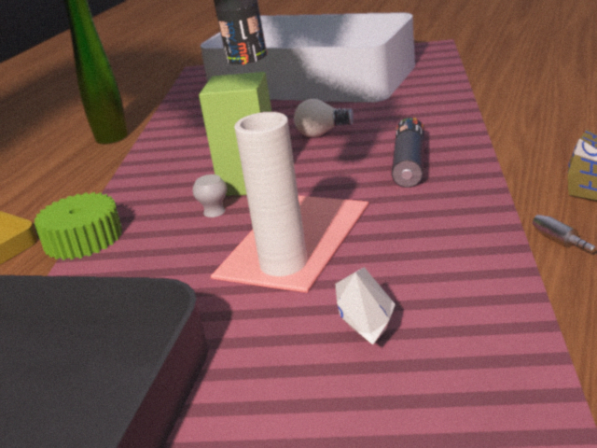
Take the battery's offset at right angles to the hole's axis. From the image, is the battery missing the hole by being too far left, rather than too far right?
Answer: Yes
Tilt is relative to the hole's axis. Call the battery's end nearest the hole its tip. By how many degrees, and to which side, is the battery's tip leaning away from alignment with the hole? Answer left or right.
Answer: 2 degrees, right
